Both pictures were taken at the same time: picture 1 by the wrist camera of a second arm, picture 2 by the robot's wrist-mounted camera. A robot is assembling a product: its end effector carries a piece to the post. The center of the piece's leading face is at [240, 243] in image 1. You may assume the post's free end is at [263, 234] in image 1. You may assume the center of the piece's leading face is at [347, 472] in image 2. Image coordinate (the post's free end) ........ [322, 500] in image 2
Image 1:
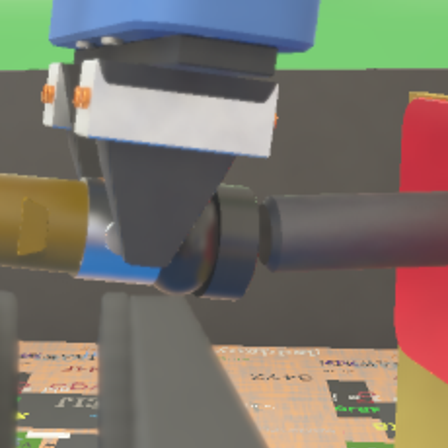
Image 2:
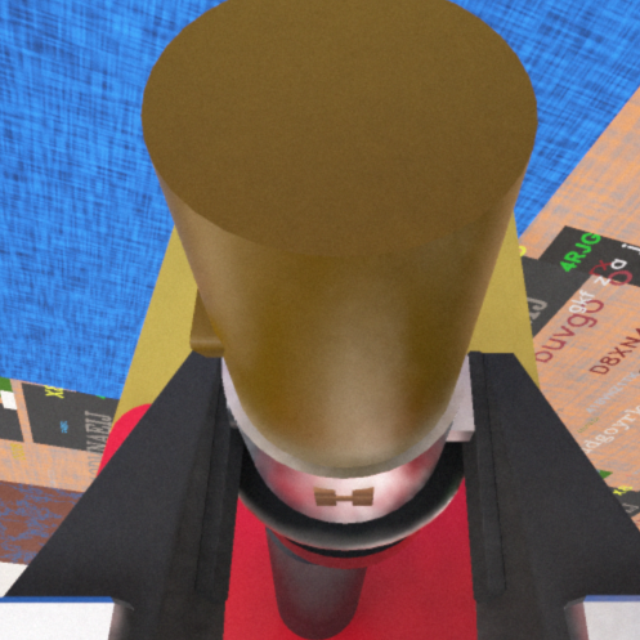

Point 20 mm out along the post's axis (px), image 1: [186, 236]
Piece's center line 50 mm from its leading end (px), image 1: [49, 224]
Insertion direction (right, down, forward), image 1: [0.99, -0.03, 0.13]
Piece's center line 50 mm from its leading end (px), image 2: [345, 323]
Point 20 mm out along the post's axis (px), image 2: [324, 446]
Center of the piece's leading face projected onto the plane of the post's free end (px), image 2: [346, 484]
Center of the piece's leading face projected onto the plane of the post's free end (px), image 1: [258, 243]
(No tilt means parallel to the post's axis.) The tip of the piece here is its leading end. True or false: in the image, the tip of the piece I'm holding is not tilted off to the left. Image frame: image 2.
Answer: True
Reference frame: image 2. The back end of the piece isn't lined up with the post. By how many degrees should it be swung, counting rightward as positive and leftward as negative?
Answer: +2°
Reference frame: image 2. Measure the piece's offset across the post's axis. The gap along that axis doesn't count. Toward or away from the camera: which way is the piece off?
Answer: Away from the camera
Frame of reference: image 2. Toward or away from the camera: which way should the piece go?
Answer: Toward the camera
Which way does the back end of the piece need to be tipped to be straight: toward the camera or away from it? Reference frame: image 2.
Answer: The back end needs to be tipped away from the camera.
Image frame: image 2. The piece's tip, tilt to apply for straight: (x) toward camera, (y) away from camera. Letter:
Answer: x
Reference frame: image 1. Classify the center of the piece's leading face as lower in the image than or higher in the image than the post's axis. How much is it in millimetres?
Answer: Lower, 2 mm
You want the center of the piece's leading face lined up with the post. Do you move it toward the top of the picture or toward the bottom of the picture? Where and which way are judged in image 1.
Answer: Up
